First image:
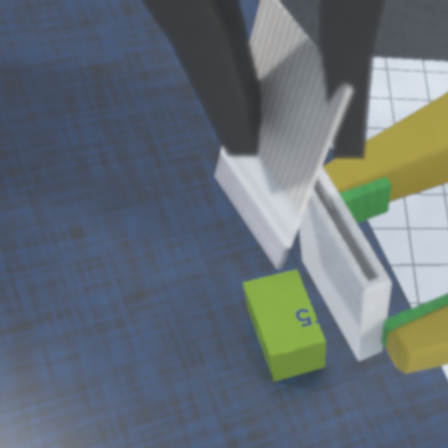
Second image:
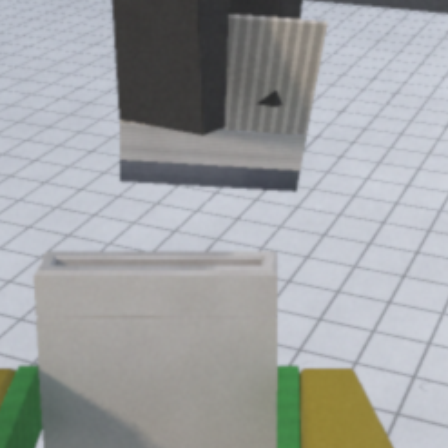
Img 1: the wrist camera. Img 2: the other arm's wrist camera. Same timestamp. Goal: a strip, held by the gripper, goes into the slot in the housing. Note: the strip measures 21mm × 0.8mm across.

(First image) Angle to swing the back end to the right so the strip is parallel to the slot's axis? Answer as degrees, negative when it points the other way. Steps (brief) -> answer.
Leading end at [247, 221]
20 mm back along its center line: [288, 92]
If it were straight, that would be at [222, 108]
The difference has a component of 66.2 px to the right
At about 8.17 px/mm, that's 66.2 / 8.17 = 8.1 mm
Its back end leans asin(8.1 / 20) = 24° that way, so its leading end points to the left
Answer: -24
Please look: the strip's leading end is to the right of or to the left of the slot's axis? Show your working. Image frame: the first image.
Leading end at [247, 221], slot at [341, 225]
Gap along the axis ≈ 2.8 mm
Pushed straight in, it lands at [249, 233]
Its miss has a component of 92.1 px to the left
Scale that way ≈ 6.33 px/mm
Offset = 92.1 / 6.33 = 14.5 mm
Answer: Left
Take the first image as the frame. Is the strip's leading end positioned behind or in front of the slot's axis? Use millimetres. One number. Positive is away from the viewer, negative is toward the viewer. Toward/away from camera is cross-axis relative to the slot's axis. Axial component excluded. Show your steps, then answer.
The first image: leading end at [247, 221], slot at [341, 225]
The second image: leading end at [208, 184], slot at [158, 260]
Let g be the gap along the axis, d the offset away from the first image's camera, and s the offset to the right in the first image
s ≈ -14.5 mm
In the first image it looks 0.0 mm out along the axis: 0.63 g + 0.77 d + 0.09 s = 0.0
In the second image it looks 8.4 mm out along the axis: 0.89 g - 0.21 d - 0.4 s = 8.4
Solving: g = 2.8 mm, d = -0.6 mm
Answer: -0.6
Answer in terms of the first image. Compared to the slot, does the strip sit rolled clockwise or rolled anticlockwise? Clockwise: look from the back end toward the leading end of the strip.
Anticlockwise
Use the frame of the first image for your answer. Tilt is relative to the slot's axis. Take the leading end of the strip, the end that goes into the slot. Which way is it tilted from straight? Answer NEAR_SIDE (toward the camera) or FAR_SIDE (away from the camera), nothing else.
NEAR_SIDE
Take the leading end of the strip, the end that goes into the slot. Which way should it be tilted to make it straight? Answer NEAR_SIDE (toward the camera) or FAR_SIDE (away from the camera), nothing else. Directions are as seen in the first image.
FAR_SIDE
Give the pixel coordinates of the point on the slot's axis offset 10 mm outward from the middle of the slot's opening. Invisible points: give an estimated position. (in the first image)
[341, 179]
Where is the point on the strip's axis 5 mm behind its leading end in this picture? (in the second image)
[211, 156]
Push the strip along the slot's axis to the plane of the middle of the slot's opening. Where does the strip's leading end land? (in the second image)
[209, 206]
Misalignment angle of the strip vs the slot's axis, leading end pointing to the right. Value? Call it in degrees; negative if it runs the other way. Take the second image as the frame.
-3
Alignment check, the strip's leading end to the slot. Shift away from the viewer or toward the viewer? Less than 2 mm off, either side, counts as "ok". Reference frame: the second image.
Toward
